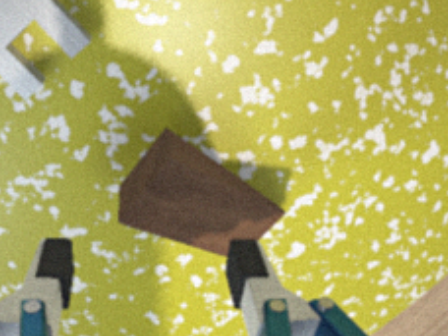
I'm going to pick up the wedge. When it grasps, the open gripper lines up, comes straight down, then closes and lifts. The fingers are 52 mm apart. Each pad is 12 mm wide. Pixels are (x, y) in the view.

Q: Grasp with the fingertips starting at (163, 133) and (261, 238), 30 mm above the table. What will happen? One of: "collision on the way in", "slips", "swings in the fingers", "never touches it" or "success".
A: never touches it
